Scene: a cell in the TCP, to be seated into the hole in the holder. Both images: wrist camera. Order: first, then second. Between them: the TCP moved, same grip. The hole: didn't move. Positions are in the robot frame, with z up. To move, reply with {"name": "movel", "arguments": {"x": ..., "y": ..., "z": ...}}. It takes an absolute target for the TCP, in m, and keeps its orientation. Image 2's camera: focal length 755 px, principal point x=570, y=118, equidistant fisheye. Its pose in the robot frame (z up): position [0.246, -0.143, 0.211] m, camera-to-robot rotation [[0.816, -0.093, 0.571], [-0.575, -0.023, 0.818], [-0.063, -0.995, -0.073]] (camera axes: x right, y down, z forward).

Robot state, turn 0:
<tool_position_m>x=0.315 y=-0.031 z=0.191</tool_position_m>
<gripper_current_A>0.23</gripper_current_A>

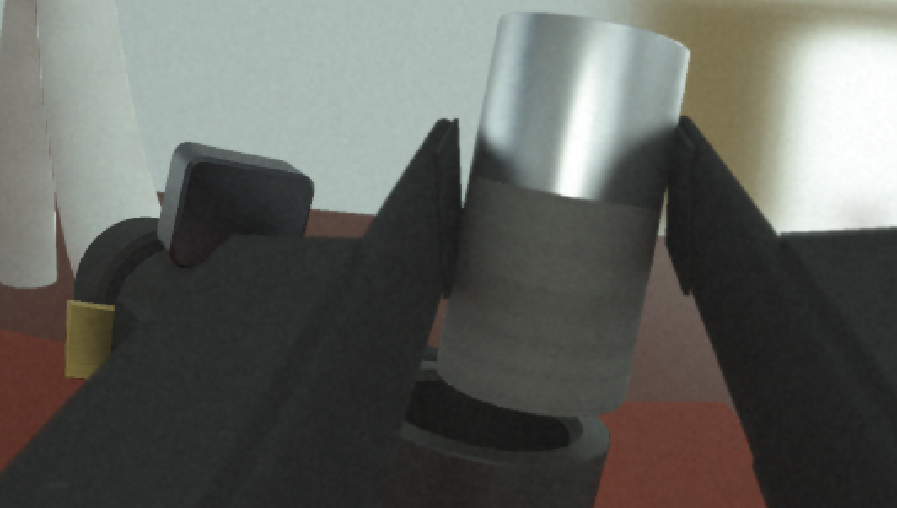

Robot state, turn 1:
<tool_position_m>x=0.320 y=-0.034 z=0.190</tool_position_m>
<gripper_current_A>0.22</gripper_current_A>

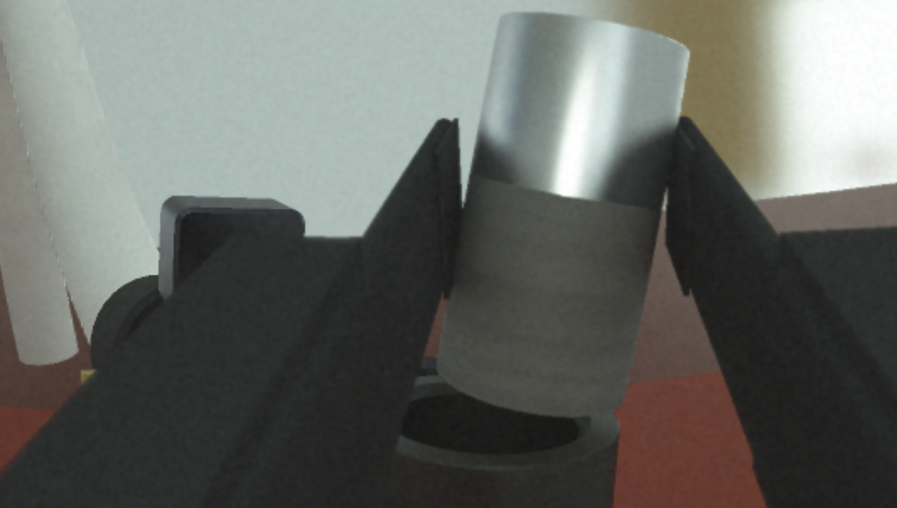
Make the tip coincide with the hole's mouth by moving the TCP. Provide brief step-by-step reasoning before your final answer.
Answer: Now at x=0.320 y=-0.034 z=0.190
Move by x=-0.006 y=0.006 z=-0.006
x: 0.320 - 0.006 = 0.314
y: -0.034 + 0.006 = -0.028
z: 0.190 - 0.006 = 0.184
=> {"name": "movel", "arguments": {"x": 0.314, "y": -0.028, "z": 0.184}}
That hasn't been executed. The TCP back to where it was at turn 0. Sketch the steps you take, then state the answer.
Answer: Now at x=0.320 y=-0.034 z=0.190
Move by x=-0.005 y=0.003 z=0.001
x: 0.320 - 0.005 = 0.315
y: -0.034 + 0.003 = -0.031
z: 0.190 + 0.001 = 0.191
=> {"name": "movel", "arguments": {"x": 0.315, "y": -0.031, "z": 0.191}}
